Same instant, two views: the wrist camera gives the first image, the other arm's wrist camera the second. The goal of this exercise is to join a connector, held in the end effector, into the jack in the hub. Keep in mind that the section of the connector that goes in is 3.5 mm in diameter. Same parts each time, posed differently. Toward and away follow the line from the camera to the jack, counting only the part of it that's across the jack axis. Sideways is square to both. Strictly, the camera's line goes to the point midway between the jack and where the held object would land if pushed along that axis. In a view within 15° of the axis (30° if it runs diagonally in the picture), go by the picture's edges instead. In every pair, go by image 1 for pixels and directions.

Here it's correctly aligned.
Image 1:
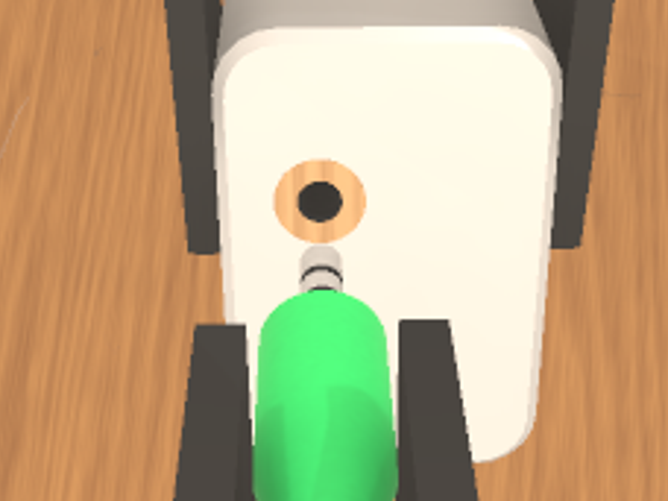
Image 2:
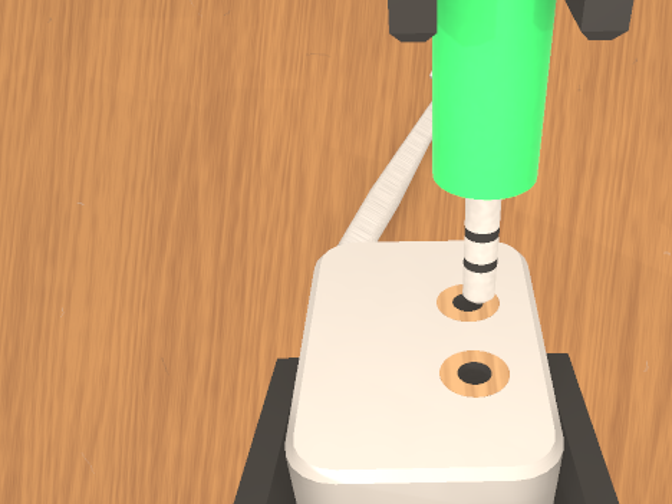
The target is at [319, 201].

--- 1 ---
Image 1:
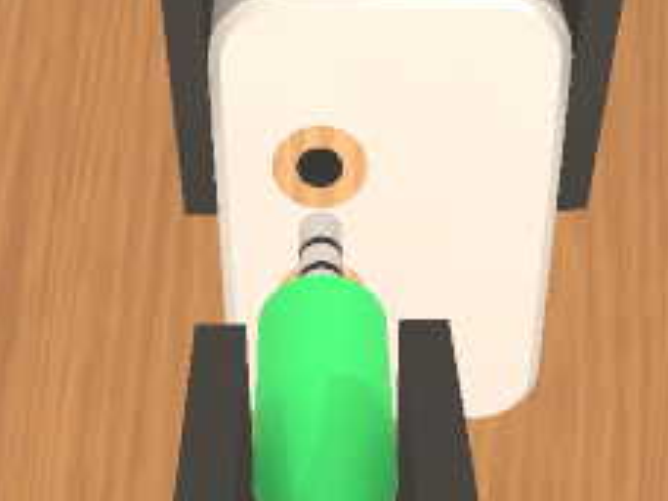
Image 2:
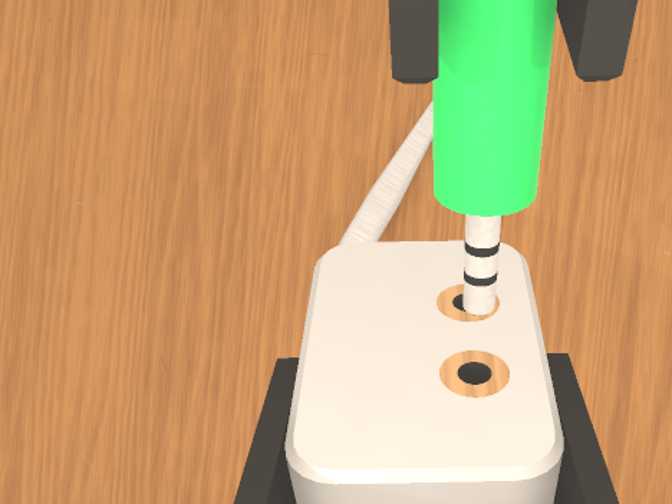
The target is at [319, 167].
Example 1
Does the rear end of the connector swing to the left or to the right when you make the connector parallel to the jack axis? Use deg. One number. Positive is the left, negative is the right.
0
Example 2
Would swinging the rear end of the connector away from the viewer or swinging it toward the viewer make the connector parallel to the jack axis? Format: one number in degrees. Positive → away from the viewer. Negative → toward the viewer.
0
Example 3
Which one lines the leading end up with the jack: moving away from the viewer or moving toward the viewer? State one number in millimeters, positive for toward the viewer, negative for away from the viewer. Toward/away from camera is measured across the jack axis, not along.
-0.2
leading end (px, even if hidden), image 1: [320, 225]
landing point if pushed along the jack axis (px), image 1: [319, 166]

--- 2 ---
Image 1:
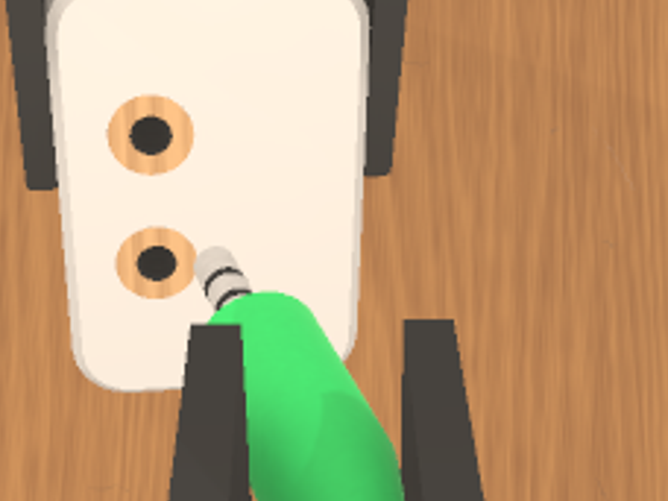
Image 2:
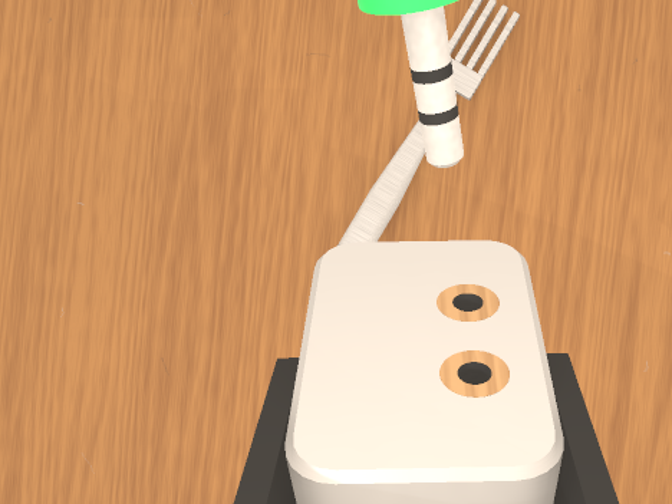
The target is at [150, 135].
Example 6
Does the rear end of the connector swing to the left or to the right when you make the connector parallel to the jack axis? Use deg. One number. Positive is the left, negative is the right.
9
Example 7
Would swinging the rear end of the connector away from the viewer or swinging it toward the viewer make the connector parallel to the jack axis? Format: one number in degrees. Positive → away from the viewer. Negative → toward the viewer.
-1
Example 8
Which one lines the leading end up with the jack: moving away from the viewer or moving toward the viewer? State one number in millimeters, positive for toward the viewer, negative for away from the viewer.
0.4
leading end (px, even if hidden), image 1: [212, 262]
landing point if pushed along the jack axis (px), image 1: [188, 134]

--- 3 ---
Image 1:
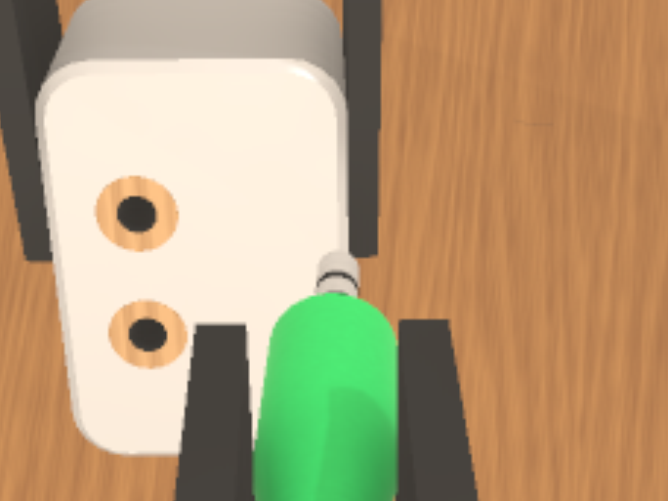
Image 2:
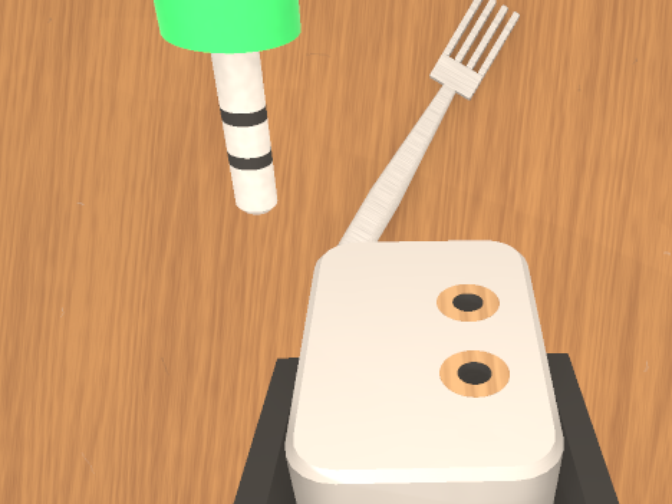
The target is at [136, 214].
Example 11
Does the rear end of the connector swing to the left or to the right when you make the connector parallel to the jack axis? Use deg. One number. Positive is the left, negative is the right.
-3
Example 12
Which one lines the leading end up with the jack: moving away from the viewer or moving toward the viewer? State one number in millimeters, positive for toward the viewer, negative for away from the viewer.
-9.7
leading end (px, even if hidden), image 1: [338, 266]
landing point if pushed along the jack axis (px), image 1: [333, 147]

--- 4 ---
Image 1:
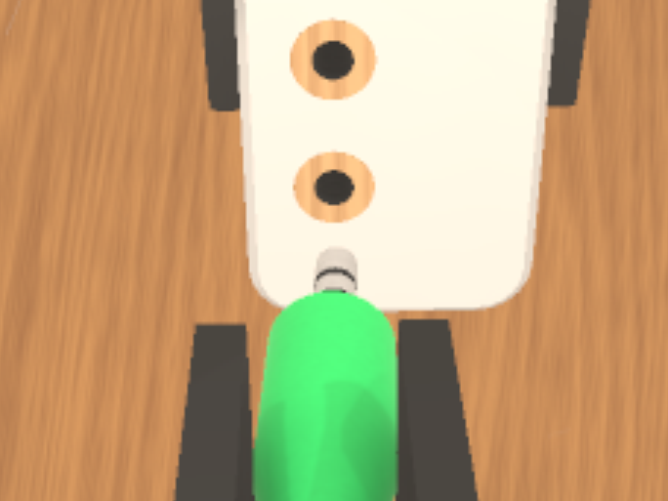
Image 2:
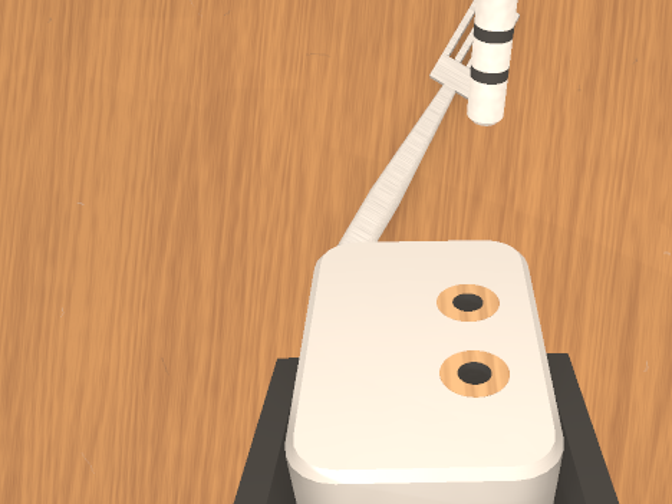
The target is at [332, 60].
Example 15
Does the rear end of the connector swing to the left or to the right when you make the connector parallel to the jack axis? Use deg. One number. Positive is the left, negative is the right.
-2
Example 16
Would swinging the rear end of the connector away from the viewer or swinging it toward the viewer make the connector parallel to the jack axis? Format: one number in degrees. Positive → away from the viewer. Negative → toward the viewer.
5
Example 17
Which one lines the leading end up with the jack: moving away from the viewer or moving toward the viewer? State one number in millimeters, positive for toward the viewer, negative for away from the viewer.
5.3
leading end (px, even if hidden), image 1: [336, 262]
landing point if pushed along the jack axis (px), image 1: [331, 109]

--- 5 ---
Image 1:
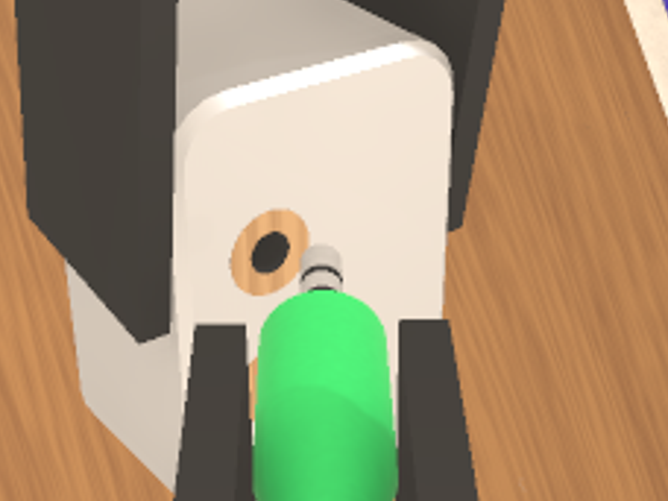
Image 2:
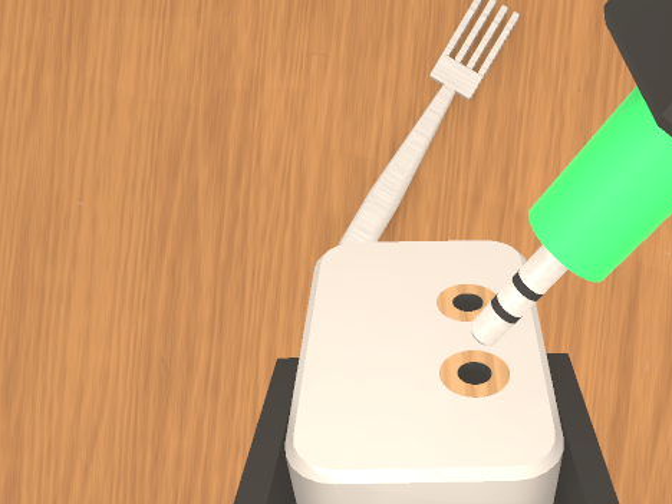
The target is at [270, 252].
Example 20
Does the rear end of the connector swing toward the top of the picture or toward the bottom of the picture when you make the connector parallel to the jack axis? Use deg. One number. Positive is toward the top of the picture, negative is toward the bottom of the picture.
23
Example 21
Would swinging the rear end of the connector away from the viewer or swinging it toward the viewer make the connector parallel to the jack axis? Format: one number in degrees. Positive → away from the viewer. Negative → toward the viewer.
27
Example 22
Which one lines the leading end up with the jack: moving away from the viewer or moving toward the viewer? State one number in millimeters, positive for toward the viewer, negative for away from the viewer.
-2.3
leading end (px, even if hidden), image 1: [321, 259]
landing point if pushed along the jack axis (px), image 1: [268, 222]
